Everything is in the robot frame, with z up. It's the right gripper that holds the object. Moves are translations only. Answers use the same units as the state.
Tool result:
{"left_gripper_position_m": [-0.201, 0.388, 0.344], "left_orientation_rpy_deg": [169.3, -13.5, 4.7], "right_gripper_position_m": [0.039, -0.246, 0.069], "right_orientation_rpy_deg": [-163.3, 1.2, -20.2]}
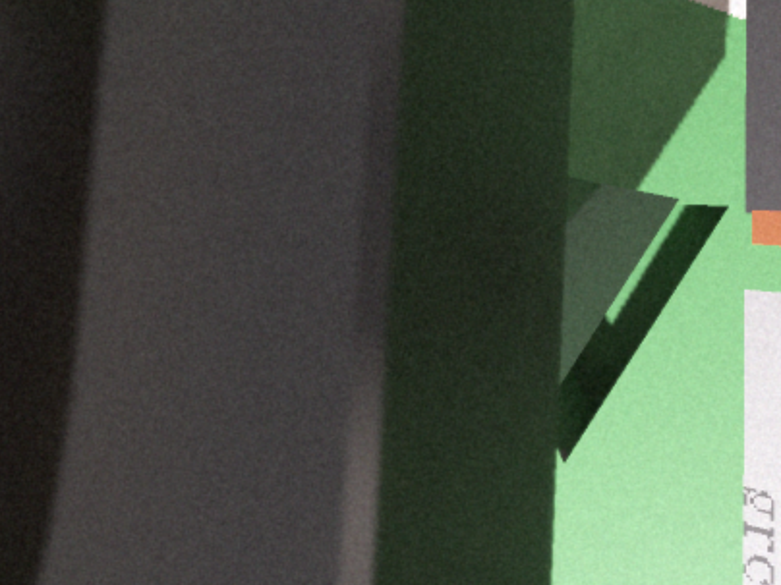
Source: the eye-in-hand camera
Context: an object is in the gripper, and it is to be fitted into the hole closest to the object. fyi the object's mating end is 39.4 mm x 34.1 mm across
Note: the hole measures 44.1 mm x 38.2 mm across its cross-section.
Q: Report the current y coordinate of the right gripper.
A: -0.246 m

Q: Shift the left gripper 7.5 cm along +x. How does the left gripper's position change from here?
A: [0.075, 0.000, 0.000]
